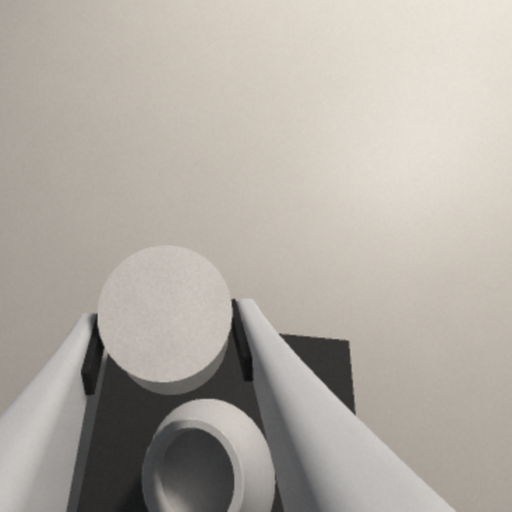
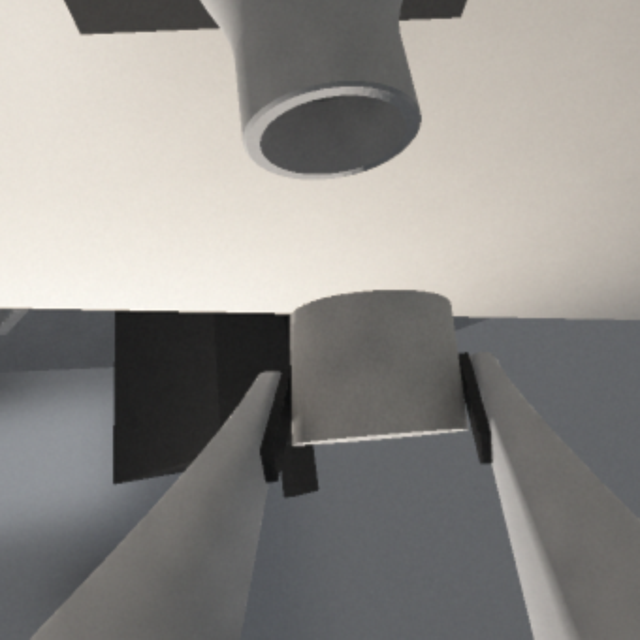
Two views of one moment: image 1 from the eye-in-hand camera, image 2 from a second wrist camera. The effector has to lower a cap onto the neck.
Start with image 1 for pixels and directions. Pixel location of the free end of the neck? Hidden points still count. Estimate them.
(191, 477)
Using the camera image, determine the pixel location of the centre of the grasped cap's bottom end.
(171, 331)
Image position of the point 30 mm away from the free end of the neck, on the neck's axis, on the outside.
(176, 482)
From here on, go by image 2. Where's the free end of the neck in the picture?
(334, 139)
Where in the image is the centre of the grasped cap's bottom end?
(371, 310)
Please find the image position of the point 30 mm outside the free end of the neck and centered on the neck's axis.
(362, 294)
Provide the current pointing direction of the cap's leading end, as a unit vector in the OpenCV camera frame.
[-0.08, -0.90, 0.43]
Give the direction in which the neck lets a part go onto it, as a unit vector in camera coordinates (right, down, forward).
[-0.18, -0.89, 0.42]
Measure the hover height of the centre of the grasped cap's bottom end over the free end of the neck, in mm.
23.8 mm
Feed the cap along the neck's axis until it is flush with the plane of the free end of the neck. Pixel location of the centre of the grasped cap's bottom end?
(354, 218)
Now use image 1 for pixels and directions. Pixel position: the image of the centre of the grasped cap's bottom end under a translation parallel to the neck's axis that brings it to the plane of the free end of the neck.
(182, 346)
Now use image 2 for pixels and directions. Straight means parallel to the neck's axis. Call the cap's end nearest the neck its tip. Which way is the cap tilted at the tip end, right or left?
Right
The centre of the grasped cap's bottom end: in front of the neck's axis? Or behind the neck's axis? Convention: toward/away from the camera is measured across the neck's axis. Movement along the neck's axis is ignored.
Behind
